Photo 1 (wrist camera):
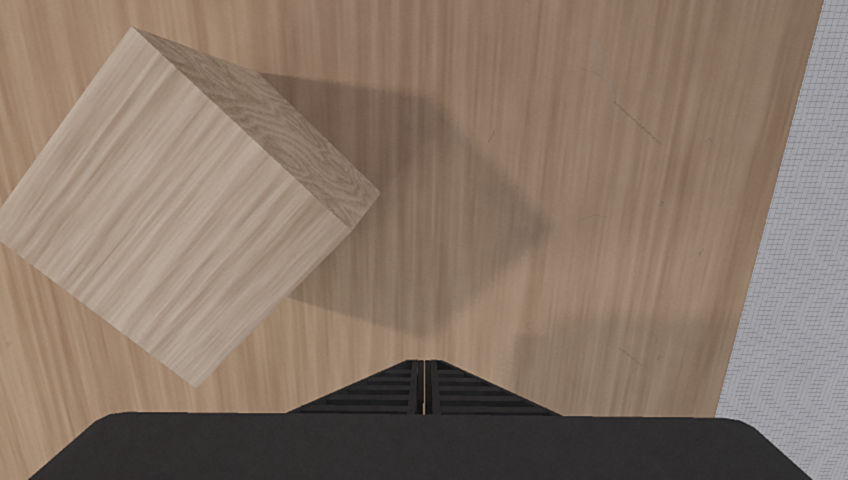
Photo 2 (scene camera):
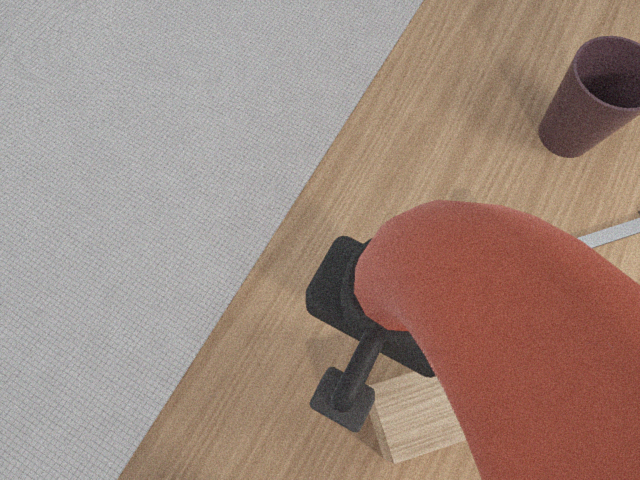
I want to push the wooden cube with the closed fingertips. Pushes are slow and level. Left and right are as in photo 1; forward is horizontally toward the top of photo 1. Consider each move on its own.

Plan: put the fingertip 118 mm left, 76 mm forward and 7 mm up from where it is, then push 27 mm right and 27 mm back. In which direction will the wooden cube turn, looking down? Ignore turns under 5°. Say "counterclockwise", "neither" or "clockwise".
counterclockwise

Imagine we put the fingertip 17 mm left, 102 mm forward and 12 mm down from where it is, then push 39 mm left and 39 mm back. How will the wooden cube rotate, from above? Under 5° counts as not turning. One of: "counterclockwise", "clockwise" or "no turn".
counterclockwise

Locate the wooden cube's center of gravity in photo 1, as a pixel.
[231, 206]

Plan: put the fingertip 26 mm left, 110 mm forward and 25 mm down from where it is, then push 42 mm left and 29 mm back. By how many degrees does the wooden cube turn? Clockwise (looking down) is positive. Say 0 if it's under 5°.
-45
